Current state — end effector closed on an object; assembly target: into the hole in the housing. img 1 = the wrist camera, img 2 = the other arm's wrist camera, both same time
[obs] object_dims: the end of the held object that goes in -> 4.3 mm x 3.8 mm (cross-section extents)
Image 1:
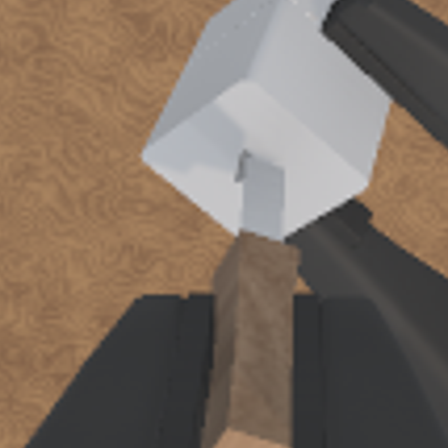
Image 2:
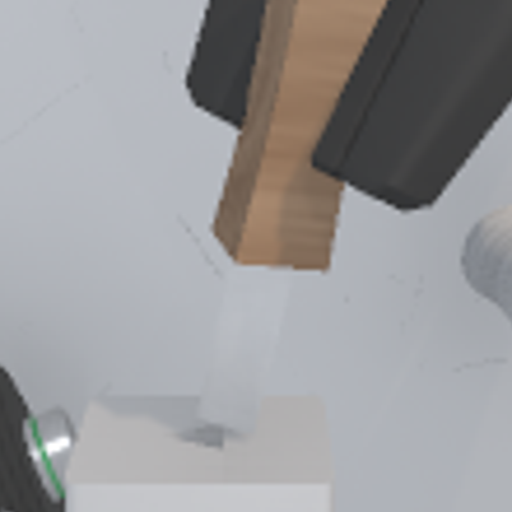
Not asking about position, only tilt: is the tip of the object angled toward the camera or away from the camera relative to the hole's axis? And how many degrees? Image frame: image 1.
Away, 8°
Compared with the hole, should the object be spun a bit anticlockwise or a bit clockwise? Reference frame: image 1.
clockwise
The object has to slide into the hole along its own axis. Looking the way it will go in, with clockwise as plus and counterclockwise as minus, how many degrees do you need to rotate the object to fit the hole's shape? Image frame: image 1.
+18°
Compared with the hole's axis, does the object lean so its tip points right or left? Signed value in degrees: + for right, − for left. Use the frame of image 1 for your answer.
-11
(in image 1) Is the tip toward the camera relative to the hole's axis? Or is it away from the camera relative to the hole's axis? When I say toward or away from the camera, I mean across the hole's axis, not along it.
Toward
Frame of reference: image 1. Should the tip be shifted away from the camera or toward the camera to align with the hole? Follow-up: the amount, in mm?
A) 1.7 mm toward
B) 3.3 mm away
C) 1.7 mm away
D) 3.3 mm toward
C
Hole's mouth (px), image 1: (252, 169)
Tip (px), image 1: (260, 170)
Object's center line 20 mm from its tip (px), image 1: (252, 315)
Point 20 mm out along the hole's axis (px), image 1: (193, 319)
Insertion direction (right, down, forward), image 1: [0.23, -0.58, 0.78]
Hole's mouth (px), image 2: (203, 436)
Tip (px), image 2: (228, 420)
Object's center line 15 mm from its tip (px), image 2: (273, 231)
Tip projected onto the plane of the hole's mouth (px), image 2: (228, 435)
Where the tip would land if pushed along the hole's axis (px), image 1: (263, 162)
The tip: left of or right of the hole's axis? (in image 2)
Right
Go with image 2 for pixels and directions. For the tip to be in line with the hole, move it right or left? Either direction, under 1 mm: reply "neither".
Left
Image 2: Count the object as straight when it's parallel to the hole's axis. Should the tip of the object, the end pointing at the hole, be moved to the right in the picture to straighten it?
Yes
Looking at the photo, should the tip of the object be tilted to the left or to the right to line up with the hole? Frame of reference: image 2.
To the right.
